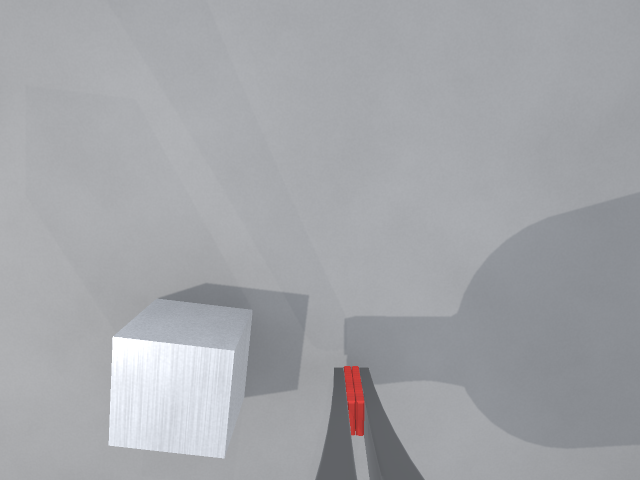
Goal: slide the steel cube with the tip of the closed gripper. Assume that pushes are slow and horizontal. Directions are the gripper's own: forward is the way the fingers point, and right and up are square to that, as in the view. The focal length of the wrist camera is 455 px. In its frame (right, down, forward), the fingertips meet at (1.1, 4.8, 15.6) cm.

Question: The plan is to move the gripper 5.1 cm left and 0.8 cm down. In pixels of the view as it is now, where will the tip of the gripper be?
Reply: (204, 400)

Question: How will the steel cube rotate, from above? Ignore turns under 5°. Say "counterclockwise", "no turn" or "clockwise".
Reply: clockwise
